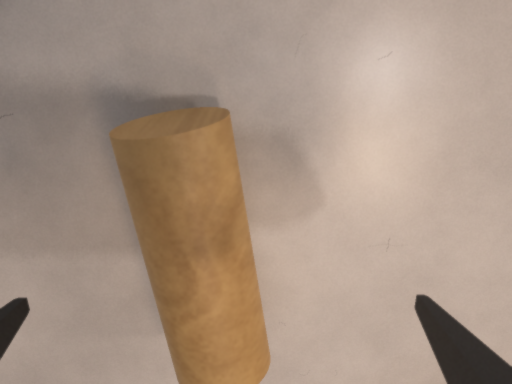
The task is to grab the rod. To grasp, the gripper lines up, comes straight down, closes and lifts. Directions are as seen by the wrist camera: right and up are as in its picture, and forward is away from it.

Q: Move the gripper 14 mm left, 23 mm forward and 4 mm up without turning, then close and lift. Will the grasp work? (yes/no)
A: no

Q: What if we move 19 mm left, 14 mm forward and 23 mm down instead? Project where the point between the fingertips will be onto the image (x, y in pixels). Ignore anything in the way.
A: (165, 365)

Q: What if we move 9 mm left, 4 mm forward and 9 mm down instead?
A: (193, 328)
